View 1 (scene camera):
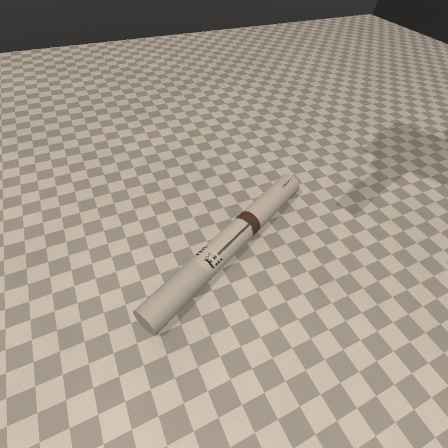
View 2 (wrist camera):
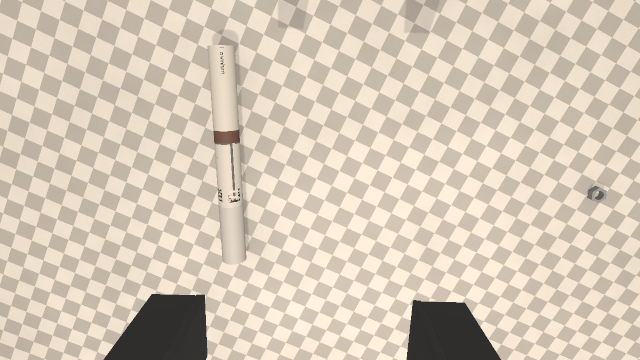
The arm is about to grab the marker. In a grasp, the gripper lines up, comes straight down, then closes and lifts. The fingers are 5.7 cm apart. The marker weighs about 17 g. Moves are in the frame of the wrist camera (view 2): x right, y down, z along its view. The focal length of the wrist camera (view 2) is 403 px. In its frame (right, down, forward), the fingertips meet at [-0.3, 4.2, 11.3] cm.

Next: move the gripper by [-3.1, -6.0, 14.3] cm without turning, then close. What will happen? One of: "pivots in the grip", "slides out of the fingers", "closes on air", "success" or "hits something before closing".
hits something before closing

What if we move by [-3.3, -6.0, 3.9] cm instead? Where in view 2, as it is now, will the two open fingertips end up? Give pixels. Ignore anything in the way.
[149, 128] and [300, 133]

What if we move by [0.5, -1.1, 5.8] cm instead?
[256, 251] and [390, 255]

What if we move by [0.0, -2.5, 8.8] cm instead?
[256, 212] and [370, 215]

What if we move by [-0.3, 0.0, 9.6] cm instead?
[252, 258] and [362, 261]

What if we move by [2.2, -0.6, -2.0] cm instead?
[277, 328] and [522, 335]

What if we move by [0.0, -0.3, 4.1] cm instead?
[237, 277] and [385, 281]

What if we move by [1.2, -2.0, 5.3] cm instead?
[272, 231] and [409, 235]
